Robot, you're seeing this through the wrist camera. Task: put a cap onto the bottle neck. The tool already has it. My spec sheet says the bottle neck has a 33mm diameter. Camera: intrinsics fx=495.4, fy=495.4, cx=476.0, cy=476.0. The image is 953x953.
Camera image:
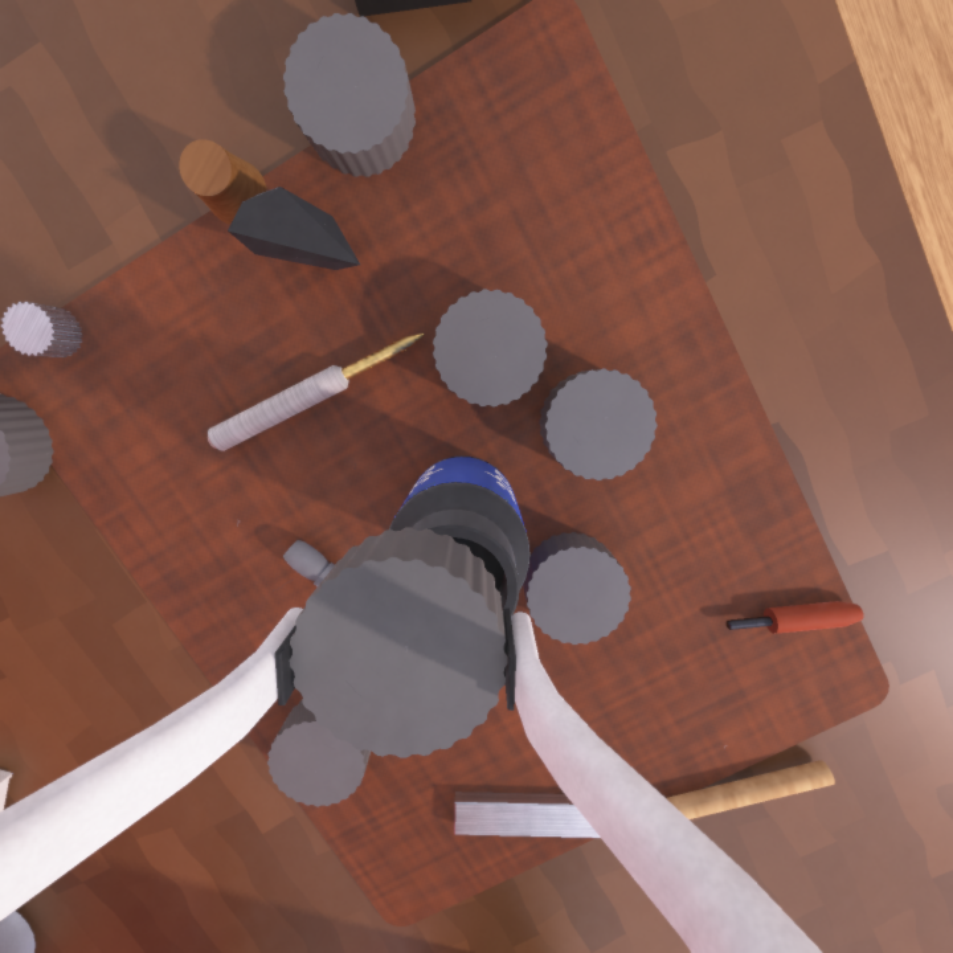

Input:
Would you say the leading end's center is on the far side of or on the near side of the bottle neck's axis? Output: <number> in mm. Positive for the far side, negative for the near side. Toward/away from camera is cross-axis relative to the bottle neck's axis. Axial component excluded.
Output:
+2.1
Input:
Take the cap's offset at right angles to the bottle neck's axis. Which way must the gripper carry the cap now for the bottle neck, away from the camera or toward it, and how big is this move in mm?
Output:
Toward the camera, 2.1 mm.
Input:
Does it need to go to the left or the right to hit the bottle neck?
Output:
right
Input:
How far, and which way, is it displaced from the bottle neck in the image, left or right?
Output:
8.1 mm left
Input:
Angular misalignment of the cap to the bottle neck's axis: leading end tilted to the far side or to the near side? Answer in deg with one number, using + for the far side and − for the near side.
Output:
0
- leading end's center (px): (411, 615)
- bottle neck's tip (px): (452, 590)
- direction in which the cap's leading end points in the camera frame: [0.00, -0.18, 0.98]
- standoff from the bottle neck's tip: 12.6 mm
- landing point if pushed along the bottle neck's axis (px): (418, 591)
